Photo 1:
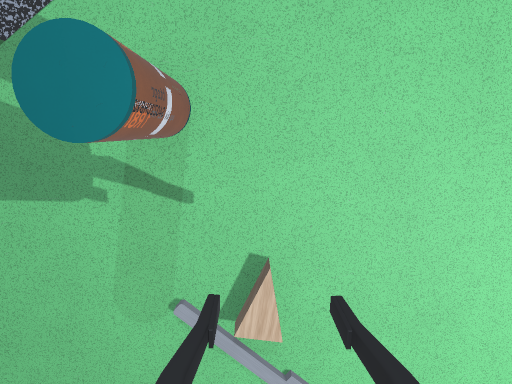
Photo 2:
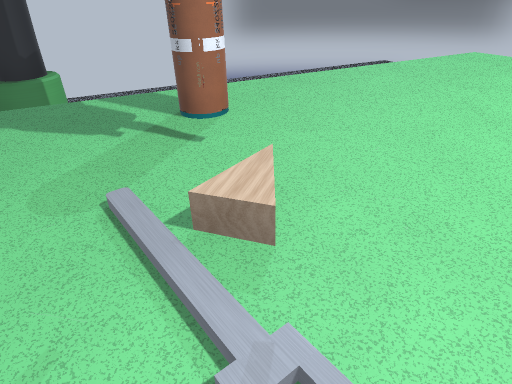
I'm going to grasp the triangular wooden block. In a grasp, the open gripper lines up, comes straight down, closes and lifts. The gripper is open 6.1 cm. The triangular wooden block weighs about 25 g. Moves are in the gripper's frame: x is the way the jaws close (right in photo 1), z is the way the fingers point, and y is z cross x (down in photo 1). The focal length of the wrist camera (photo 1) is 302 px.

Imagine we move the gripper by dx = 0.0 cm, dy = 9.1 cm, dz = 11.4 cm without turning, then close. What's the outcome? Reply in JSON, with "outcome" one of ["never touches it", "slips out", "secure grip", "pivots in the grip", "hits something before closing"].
{"outcome": "secure grip"}
